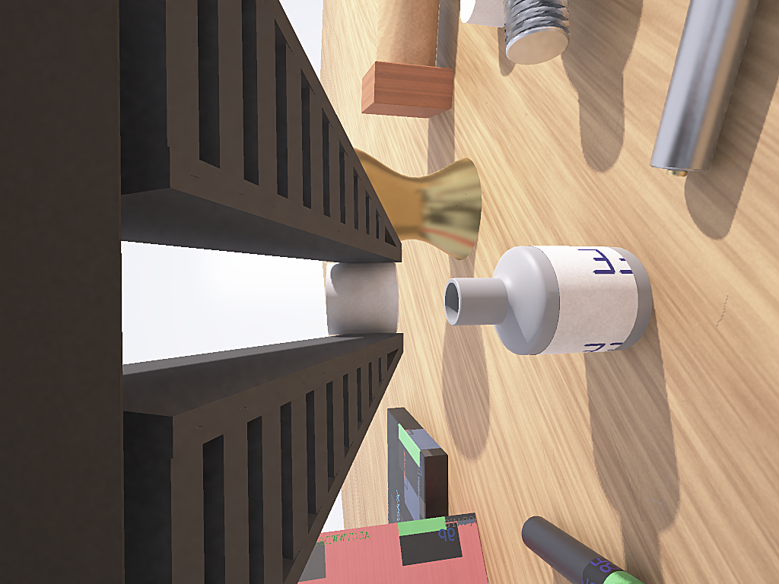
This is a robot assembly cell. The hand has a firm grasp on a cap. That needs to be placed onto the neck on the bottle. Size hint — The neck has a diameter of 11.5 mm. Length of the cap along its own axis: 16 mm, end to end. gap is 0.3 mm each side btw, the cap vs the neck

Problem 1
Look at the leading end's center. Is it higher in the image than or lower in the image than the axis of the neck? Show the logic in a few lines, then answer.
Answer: Leading end at [395, 297], neck at [451, 301]
Gap along the axis ≈ 13.9 mm
Pushed straight on, it lands at [451, 296]
Its miss has a component of 5.2 px toward the top of the picture
Scale that way ≈ 4.15 px/mm
Offset = 5.2 / 4.15 = 1.3 mm
=> Higher

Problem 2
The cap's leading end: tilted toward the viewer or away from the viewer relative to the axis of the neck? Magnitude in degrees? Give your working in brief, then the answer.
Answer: If it were straight, the cap would be seen about 77° from end-on
It's seen about 85° from end-on
Its back end leans 85 - 77 = 8° away from the viewer, so its leading end points toward the viewer
=> Toward, 8°

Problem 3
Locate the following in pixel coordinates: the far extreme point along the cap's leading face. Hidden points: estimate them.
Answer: [392, 297]

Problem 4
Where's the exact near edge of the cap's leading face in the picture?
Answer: [399, 297]

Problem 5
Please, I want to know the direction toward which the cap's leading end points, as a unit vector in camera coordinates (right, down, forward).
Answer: [1.00, -0.02, 0.07]

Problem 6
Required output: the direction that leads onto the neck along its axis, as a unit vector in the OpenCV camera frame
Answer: [0.98, -0.01, 0.22]

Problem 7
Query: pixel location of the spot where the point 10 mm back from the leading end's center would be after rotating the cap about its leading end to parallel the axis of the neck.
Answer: [353, 298]

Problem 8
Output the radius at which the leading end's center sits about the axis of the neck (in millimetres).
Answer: 1.3 mm
